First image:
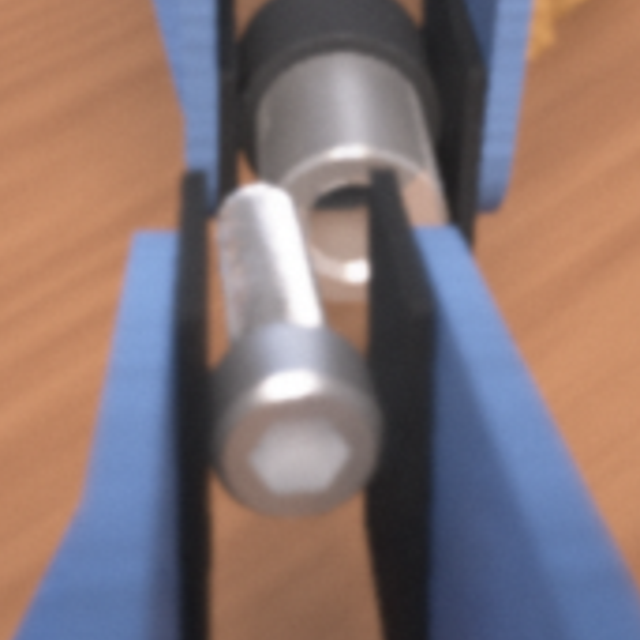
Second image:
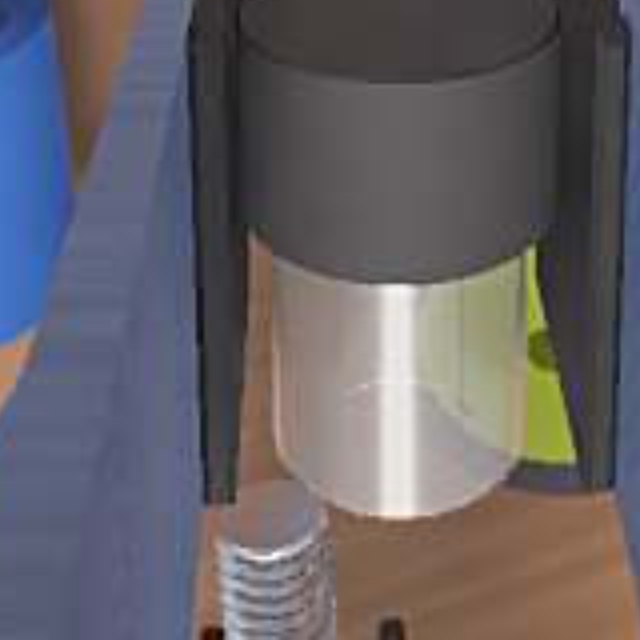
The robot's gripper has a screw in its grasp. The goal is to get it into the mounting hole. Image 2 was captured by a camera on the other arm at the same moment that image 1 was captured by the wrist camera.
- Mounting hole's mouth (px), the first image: x=354, y=230
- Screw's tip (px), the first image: x=259, y=222
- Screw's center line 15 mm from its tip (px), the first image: x=282, y=359
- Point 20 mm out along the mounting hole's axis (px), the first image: x=384, y=437
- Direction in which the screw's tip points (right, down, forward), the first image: [-0.12, -0.36, 0.93]
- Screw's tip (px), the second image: x=270, y=513
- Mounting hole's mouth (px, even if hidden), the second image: x=399, y=433
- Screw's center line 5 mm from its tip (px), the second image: x=278, y=602
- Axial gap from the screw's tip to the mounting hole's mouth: 2.4 mm
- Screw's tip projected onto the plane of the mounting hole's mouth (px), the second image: x=270, y=472
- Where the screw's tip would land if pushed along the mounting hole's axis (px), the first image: x=258, y=201
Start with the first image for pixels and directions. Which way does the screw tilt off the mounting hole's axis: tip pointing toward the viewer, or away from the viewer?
Away
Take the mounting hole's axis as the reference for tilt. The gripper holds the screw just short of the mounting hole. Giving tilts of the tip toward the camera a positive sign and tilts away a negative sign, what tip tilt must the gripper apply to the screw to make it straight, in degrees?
+4°
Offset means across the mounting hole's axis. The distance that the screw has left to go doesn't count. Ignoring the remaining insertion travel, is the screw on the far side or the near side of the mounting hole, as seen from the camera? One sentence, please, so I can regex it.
It is on the near side.
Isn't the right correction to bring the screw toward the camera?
No
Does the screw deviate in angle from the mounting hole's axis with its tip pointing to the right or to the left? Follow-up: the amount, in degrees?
4° left
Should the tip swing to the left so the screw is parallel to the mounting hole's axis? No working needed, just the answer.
No
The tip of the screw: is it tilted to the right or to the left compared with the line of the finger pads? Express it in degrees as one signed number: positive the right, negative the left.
-4
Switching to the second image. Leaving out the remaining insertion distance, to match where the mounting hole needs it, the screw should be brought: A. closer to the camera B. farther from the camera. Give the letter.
B
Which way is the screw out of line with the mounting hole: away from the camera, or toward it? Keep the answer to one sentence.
It is out of line toward the camera.
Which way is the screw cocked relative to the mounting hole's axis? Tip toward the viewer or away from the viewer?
Away
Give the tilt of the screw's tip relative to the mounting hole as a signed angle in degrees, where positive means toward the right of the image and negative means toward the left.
-4°
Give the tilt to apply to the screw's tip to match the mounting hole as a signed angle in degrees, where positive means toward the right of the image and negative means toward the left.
+4°
